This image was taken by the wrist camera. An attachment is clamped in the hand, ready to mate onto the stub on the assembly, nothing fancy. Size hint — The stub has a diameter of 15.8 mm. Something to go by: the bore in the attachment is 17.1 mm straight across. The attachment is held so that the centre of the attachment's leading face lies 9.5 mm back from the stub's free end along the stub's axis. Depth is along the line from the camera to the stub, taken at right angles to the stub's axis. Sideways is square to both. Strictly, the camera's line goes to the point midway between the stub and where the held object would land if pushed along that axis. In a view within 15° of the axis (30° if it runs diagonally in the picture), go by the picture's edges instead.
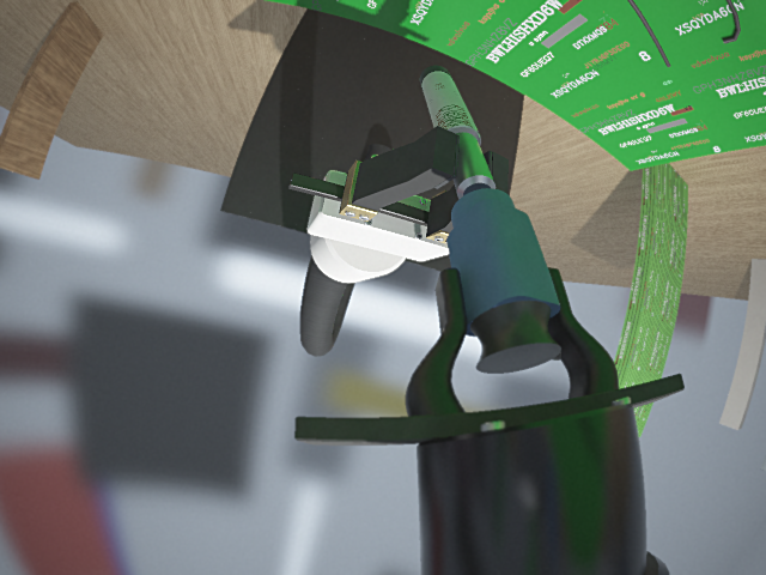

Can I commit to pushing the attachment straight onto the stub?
Yes. It's lined up and straight, so slide it straight on.
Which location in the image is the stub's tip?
(477, 194)
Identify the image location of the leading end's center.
(482, 212)
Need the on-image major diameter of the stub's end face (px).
30 px
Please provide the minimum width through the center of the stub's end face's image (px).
21 px
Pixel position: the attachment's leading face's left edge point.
(452, 221)
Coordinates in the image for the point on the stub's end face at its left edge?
(463, 198)
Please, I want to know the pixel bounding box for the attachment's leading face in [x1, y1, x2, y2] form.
[451, 187, 513, 233]
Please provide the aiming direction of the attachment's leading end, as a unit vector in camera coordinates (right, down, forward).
[-0.02, -0.85, 0.52]
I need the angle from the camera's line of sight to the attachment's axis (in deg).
48°
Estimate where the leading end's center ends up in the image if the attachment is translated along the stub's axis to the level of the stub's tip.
(477, 194)
